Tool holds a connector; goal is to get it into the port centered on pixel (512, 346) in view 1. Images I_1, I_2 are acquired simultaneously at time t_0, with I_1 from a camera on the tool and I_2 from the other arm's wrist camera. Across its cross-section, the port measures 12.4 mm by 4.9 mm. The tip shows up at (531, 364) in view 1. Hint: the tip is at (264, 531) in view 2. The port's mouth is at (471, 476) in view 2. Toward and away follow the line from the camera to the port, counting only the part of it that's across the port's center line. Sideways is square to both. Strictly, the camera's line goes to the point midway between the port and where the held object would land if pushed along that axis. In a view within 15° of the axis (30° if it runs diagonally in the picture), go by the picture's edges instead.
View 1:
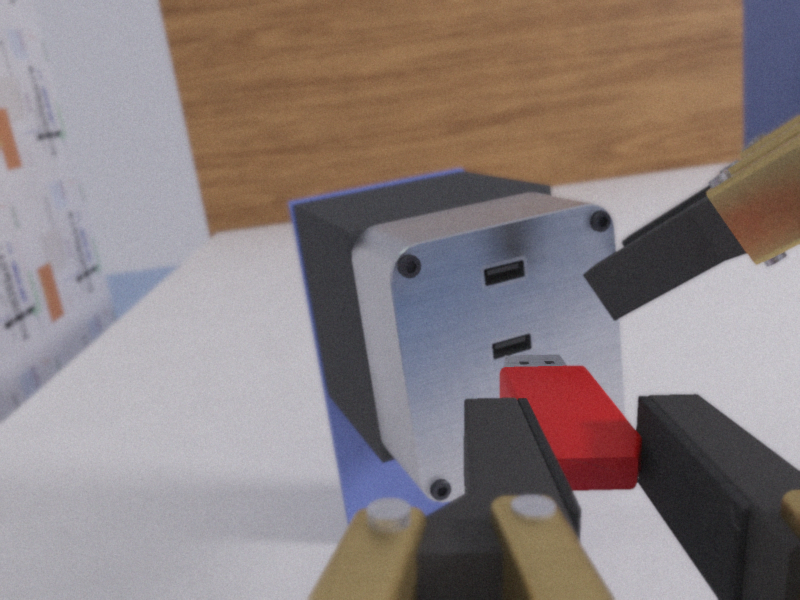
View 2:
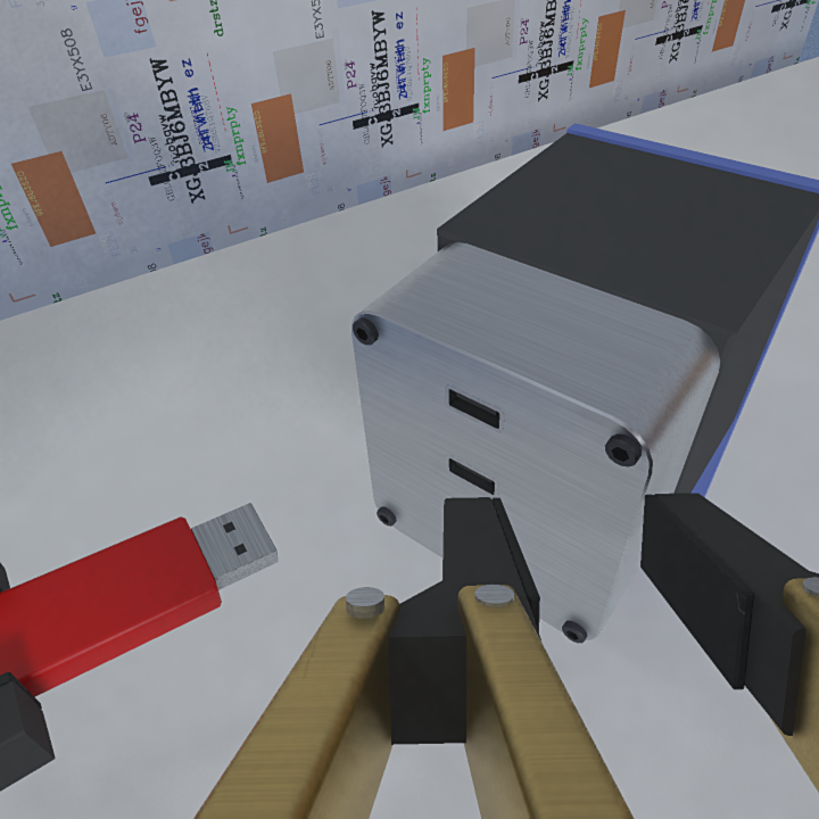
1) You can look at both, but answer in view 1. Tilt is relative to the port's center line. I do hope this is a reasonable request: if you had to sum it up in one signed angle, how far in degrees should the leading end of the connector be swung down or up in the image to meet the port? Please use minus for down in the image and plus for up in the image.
-10°
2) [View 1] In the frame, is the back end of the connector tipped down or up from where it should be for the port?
down
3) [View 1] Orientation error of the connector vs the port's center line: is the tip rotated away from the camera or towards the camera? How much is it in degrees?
18 degrees away
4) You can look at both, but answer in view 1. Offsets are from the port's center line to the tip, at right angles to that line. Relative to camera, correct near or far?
Far
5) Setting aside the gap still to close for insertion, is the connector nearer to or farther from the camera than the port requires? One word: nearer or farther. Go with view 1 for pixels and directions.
nearer
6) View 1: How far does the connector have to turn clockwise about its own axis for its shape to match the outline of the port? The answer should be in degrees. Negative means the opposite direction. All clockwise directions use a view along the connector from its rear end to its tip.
-8
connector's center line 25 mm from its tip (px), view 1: (556, 406)
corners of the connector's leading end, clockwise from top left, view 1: (504, 355), (559, 354), (559, 373), (503, 375)
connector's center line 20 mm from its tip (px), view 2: (159, 579)
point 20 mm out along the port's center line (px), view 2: (418, 536)
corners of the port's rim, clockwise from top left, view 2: (449, 457), (495, 481), (494, 495), (449, 471)
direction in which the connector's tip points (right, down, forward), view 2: [0.85, -0.35, 0.40]
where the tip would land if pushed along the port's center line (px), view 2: (405, 400)
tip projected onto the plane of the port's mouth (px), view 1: (447, 315)
